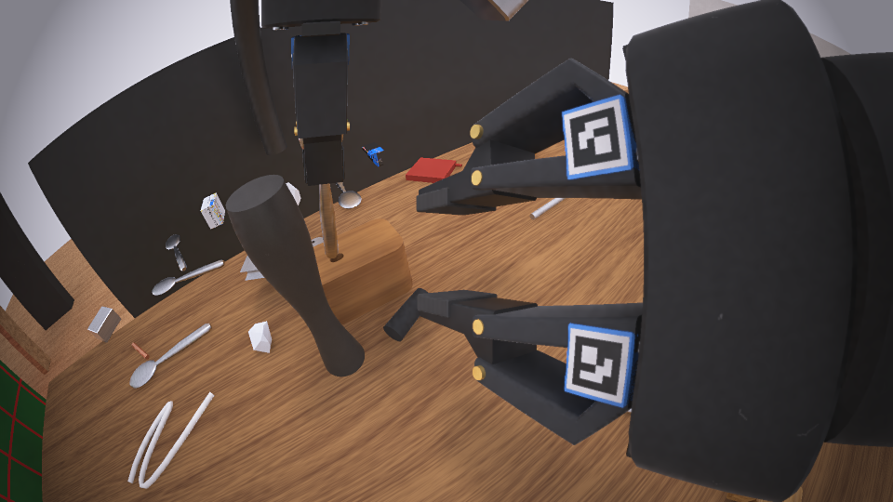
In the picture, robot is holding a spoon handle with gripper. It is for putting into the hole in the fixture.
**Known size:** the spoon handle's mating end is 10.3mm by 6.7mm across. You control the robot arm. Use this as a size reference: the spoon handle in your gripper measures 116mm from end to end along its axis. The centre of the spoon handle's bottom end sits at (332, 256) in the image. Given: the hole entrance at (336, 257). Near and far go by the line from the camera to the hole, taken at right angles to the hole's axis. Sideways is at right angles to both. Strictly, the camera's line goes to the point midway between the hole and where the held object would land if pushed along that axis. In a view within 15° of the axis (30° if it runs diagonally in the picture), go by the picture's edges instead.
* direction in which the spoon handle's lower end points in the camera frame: [-0.10, 0.78, 0.62]
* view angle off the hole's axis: 51 degrees
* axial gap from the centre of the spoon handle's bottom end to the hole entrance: 6 mm
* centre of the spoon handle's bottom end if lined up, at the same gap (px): (334, 252)
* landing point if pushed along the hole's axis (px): (334, 262)

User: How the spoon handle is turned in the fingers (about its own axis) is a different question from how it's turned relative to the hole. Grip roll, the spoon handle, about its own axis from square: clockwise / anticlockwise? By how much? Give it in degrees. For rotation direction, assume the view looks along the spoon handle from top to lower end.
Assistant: Can't tell exactly from this view: probably between 15 degrees clockwise and 13 degrees anticlockwise. A closer look or another angle would help.

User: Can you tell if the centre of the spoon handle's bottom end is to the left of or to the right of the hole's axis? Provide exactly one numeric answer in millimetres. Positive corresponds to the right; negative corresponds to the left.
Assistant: -3

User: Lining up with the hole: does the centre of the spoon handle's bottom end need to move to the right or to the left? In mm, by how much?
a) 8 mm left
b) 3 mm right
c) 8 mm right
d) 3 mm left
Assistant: b

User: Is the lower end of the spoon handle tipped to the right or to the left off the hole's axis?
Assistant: left

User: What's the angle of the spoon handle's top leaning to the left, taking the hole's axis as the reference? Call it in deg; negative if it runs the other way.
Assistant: -12

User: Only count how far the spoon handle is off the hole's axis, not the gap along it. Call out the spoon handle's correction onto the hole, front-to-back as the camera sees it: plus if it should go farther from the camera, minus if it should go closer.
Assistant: +4 mm

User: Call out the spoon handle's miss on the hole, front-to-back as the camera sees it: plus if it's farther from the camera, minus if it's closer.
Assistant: -4 mm

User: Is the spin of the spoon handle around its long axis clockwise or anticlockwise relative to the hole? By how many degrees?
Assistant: Hard to tell from this view: probably between 27 degrees clockwise and 1 degree anticlockwise. I'd look again from closer, or from another side.
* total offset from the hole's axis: 5 mm
